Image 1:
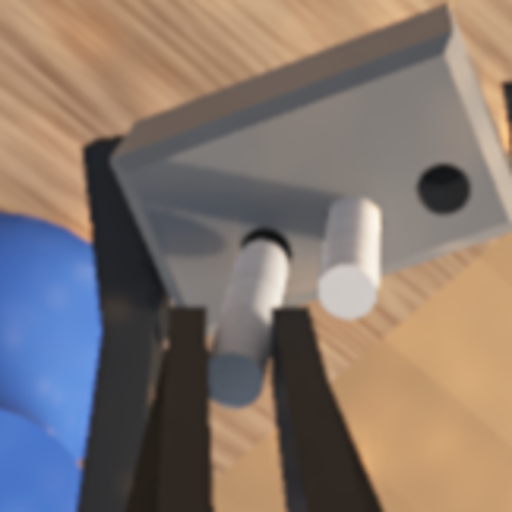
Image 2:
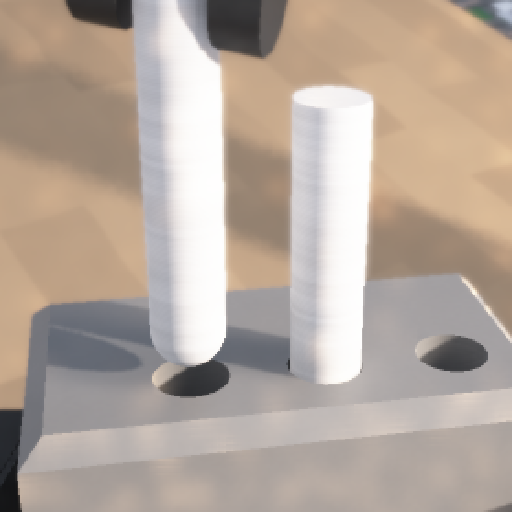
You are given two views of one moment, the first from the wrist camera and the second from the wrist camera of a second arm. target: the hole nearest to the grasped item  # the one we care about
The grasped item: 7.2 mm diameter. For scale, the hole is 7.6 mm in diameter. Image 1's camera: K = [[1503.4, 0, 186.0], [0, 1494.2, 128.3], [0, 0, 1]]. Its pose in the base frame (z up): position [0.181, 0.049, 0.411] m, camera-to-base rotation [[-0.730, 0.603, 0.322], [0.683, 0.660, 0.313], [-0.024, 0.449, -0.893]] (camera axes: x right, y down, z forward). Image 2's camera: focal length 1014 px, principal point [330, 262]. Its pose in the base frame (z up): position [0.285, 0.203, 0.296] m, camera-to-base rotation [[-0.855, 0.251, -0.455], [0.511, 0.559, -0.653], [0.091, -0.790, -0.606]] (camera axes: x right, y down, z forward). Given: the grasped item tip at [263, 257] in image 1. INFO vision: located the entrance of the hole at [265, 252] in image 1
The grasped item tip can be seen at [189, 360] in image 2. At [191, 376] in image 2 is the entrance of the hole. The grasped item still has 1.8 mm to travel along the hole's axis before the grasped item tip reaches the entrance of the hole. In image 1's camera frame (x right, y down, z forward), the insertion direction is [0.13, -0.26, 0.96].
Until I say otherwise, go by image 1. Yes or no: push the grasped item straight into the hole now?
Yes. It's lined up and straight, so guide it straight in.
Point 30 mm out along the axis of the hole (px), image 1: [245, 333]
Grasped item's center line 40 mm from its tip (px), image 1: [235, 372]
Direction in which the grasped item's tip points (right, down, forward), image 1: [0.13, -0.26, 0.96]
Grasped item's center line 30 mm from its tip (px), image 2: [177, 57]
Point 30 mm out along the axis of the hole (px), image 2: [180, 78]
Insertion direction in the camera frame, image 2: [-0.03, 0.91, 0.42]
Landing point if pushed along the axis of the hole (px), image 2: [189, 376]
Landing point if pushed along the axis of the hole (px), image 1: [264, 253]
